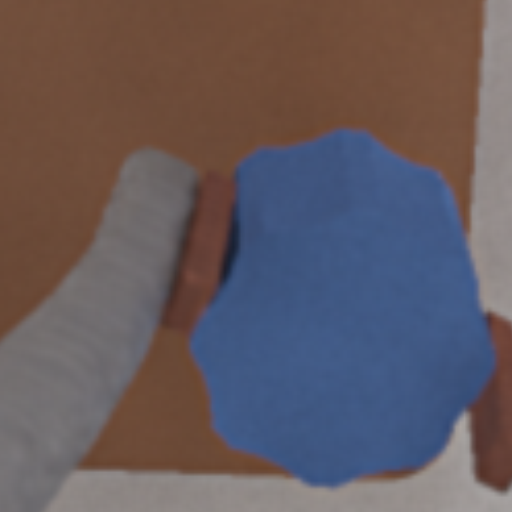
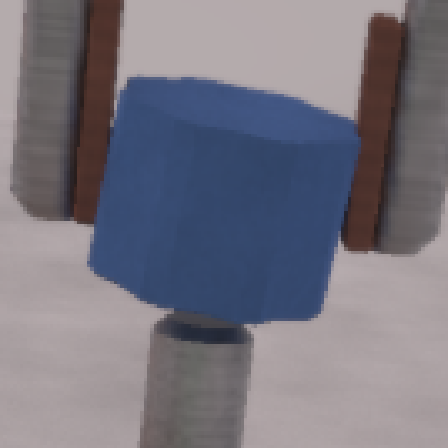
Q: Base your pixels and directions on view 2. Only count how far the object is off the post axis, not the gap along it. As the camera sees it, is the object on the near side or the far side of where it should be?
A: the far side
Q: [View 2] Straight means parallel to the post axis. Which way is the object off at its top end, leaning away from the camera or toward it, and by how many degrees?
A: Toward the camera, 7°
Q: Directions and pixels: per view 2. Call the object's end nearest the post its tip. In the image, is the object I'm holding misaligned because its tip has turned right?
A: No
